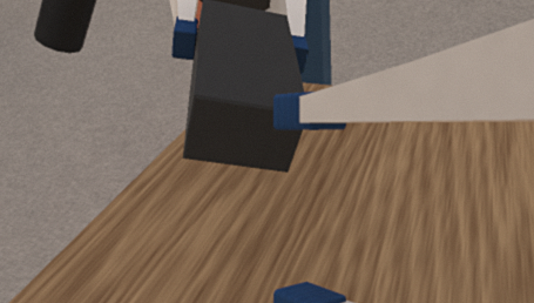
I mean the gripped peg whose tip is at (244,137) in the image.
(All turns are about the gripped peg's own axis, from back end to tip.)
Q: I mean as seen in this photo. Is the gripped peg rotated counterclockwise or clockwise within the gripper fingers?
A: clockwise
